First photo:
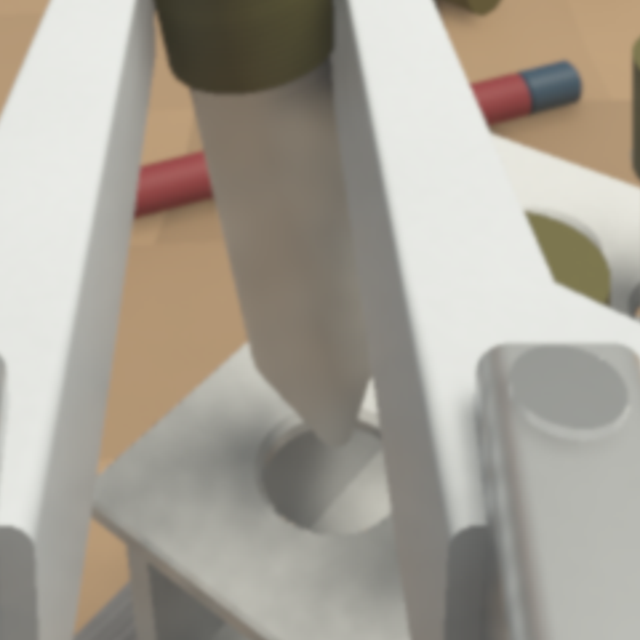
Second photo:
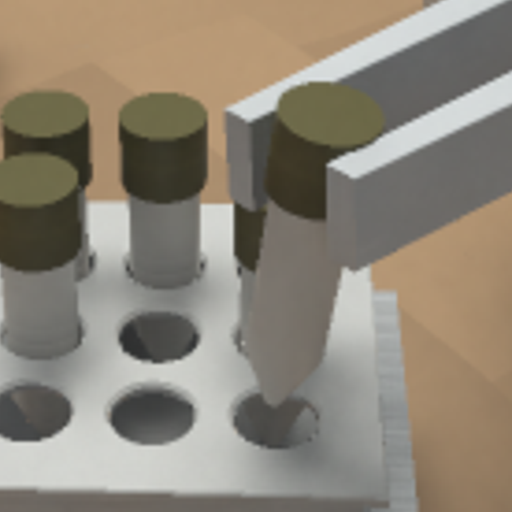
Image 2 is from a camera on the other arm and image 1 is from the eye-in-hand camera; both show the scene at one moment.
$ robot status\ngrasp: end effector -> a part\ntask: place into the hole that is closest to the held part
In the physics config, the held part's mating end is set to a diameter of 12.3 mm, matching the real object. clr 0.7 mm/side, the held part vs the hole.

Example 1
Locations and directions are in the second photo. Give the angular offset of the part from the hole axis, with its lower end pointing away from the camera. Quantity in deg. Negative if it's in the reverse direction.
3
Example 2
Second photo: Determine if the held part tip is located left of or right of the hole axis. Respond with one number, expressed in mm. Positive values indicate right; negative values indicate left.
-0.5
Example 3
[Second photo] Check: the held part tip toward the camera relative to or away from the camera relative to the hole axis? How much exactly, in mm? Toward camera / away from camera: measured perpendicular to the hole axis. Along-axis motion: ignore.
0.2 mm away
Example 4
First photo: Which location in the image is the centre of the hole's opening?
[333, 465]
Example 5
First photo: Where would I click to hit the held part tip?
[336, 433]
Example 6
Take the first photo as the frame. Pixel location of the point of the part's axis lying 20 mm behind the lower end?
[299, 260]
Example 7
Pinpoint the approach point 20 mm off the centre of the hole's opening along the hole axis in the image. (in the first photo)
[322, 286]
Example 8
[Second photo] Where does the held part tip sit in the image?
[273, 398]
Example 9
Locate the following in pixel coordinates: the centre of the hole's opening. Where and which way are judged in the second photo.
[276, 415]
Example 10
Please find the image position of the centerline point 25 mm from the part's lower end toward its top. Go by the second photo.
[297, 280]
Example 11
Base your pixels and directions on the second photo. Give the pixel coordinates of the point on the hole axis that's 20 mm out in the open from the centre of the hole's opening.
[280, 317]
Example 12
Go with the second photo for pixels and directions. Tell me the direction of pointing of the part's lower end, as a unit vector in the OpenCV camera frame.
[-0.10, 0.74, 0.66]
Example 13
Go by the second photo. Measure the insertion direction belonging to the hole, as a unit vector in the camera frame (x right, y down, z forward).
[0.00, 0.79, 0.61]
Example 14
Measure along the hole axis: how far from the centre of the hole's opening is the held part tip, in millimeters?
3.4 mm
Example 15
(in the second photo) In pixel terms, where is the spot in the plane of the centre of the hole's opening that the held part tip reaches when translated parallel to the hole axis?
[273, 414]
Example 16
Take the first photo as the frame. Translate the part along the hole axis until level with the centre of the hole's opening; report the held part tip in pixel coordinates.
[338, 463]
